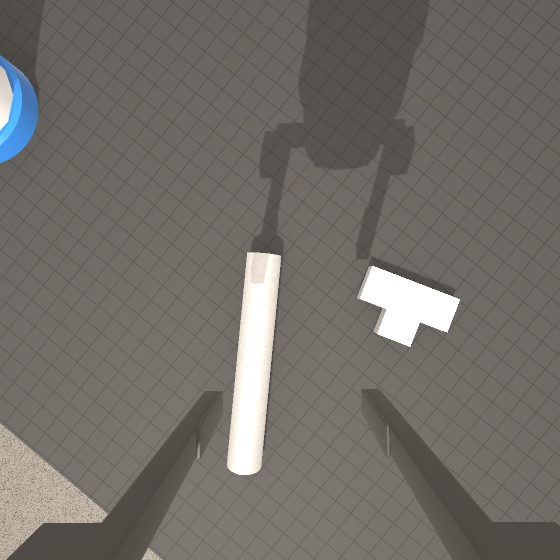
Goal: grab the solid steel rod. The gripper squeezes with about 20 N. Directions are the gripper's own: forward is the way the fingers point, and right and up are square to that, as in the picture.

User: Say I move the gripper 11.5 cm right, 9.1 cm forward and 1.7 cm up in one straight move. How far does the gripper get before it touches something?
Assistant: All the way

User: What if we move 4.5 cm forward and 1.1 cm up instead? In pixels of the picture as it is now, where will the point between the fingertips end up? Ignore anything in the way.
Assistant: [290, 356]

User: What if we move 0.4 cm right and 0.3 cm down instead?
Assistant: [299, 408]

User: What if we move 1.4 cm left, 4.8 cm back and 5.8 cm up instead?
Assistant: [248, 278]

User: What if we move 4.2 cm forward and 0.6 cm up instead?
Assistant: [290, 366]

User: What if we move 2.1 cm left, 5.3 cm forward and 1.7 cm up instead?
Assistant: [257, 346]

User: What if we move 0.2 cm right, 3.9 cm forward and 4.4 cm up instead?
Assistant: [293, 302]

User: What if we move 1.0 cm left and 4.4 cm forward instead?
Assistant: [274, 376]

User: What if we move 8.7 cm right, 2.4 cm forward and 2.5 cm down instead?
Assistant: [455, 431]
